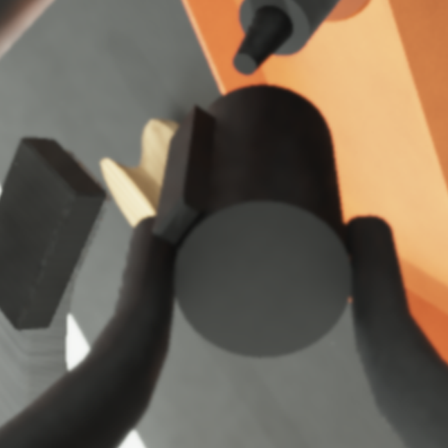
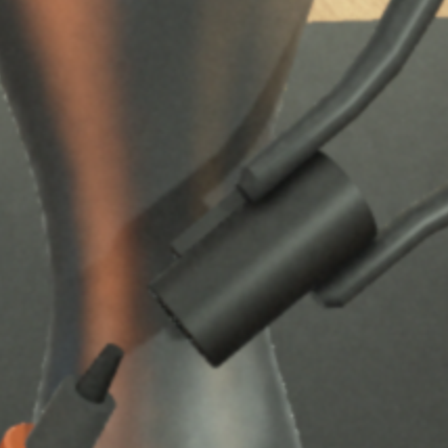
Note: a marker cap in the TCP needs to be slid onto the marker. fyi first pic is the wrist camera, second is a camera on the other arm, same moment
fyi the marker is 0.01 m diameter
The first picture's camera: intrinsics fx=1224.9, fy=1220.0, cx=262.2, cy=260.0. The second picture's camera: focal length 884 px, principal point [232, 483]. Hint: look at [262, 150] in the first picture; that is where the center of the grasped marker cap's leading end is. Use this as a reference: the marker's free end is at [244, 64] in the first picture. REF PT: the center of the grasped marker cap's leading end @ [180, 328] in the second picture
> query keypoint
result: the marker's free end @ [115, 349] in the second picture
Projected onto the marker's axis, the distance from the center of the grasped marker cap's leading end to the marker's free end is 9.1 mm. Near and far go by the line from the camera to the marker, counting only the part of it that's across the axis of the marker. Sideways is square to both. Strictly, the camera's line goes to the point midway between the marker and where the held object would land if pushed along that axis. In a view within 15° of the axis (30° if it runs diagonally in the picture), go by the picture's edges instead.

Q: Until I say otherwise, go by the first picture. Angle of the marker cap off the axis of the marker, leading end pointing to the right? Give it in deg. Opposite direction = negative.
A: -11
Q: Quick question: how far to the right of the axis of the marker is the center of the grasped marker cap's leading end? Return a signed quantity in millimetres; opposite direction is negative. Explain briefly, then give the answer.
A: Leading end at [262, 150], marker at [244, 64]
Gap along the axis ≈ 9.1 mm
Pushed straight on, it lands at [294, 101]
Its miss has a component of 62.4 px to the right
Scale that way ≈ 8.98 px/mm
Offset = 62.4 / 8.98 = 6.9 mm
Answer: 6.9
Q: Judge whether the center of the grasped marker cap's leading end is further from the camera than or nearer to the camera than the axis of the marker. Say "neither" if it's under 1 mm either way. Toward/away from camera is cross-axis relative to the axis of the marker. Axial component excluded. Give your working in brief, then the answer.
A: The first picture: leading end at [262, 150], marker at [244, 64]
The second picture: leading end at [180, 328], marker at [115, 349]
Let g be the gap along the axis, d the offset away from the first picture's camera, and s the offset to the right in the first picture
s ≈ 6.9 mm
In the first picture it looks 6.2 mm out along the axis: 0.68 g + 0.73 d - 0.03 s = 6.2
In the second picture it looks 7.3 mm out along the axis: 0.91 g - 0.38 d - 0.14 s = 7.3
Solving: g = 9.2 mm, d = 0.2 mm
Answer: neither
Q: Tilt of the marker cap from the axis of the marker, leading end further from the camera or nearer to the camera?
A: further
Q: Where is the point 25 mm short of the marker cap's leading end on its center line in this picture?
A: [262, 257]
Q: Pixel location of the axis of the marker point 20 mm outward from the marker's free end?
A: [164, 174]
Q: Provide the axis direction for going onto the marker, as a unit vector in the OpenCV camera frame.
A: [0.39, -0.66, 0.64]
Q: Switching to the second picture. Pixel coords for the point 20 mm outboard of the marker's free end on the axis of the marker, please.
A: [182, 234]
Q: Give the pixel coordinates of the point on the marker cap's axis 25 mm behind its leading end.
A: [316, 215]
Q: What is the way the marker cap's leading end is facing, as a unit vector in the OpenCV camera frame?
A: [-0.77, 0.64, 0.03]
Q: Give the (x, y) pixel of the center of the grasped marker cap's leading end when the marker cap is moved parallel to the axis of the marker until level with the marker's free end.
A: [150, 378]
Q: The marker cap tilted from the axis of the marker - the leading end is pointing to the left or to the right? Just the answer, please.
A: left
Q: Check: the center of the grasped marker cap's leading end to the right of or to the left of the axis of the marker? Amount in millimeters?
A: right, 6.5 mm
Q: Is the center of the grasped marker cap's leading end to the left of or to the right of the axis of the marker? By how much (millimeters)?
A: right, 6.5 mm
